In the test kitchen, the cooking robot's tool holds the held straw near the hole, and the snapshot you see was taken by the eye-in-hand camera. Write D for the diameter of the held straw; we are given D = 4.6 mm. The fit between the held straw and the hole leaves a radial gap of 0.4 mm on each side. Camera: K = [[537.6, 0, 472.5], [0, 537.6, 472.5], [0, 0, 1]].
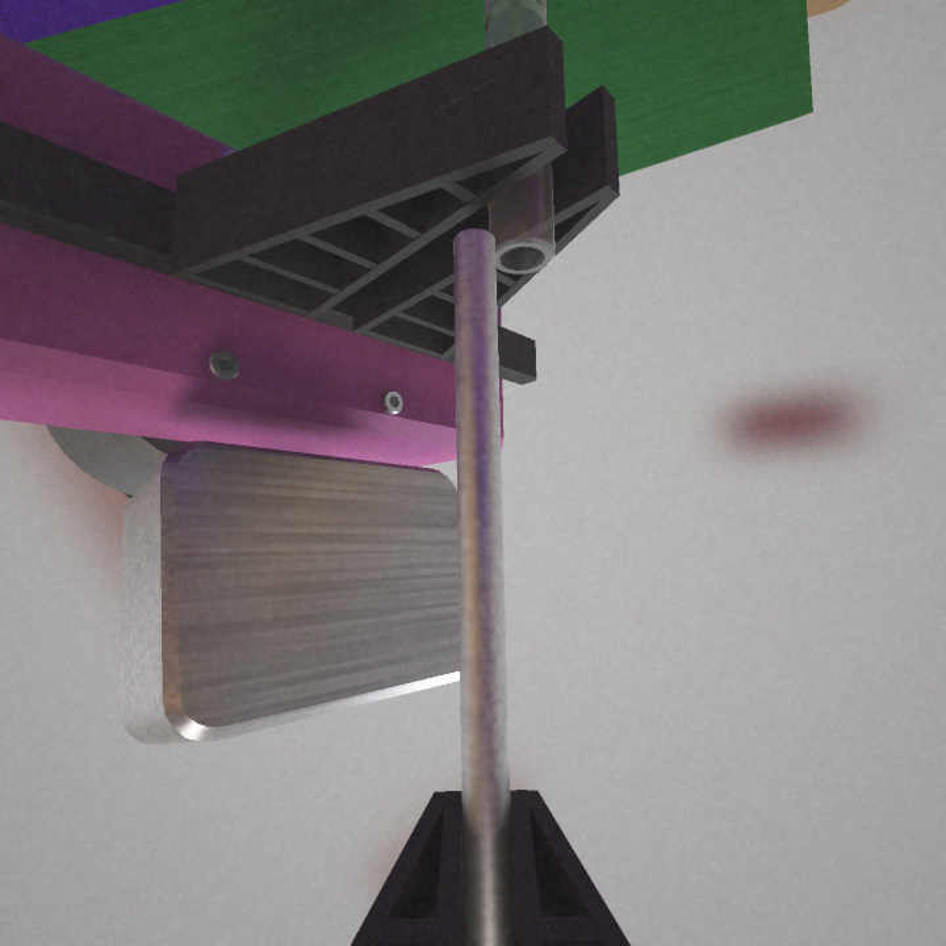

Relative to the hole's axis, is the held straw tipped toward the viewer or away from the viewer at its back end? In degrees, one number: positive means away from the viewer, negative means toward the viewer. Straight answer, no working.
0
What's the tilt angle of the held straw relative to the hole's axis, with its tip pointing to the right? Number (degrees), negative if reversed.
0
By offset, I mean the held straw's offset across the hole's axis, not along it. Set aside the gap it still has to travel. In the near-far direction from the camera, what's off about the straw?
It's too near the camera.
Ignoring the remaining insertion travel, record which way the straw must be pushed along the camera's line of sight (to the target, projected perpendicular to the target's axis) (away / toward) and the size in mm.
Away, 7.1 mm
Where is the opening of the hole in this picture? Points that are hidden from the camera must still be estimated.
(522, 259)
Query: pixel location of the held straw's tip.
(474, 241)
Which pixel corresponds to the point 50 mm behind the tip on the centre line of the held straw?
(484, 720)
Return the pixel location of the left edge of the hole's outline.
(499, 260)
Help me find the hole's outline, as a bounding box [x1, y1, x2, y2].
[499, 246, 544, 270]
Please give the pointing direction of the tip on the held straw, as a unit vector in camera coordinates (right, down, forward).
[-0.02, -0.99, 0.14]
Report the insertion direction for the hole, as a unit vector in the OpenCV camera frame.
[-0.01, -0.99, 0.14]
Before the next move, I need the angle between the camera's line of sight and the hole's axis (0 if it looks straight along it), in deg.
61°
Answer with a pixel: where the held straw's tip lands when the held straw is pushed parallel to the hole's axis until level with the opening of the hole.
(474, 227)
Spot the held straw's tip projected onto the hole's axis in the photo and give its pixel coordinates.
(522, 271)
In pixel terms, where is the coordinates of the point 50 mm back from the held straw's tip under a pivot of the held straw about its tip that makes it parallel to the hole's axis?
(481, 720)
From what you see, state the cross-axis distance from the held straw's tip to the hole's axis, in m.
0.0090 m
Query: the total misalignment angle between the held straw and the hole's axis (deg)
0°
